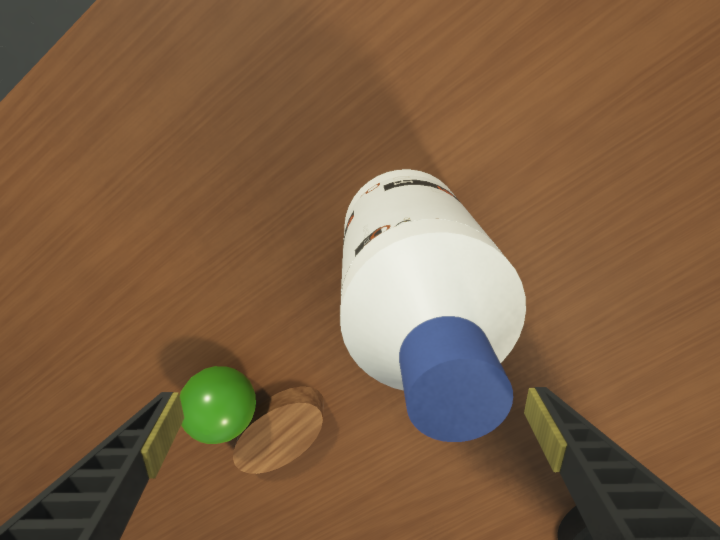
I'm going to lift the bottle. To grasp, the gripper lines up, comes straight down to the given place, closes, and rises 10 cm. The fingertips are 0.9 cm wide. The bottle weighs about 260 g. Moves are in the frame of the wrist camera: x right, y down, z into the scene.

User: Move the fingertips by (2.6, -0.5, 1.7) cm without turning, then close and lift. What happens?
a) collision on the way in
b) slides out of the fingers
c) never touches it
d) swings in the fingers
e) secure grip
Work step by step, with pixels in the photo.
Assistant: Open fingertips: (293, 369) and (590, 365)
Their height above the table: 12.2 cm
Way in: clear.
The fingers overlap it by 1.7 cm from their tips.
Width at the pads: 2.7 cm
Once gripped, the pads press on it head-on.
Weight: about 260 g
Center of mass: (417, 271), 0.1 cm horizontally from the middle of where it's gripped
The pads can hold that.
Answer: e

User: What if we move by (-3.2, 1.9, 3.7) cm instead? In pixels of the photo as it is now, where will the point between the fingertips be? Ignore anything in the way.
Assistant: (261, 425)

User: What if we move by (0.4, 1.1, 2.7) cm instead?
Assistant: (369, 410)

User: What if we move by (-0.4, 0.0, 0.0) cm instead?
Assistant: (338, 402)

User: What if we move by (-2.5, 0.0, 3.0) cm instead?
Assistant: (278, 374)
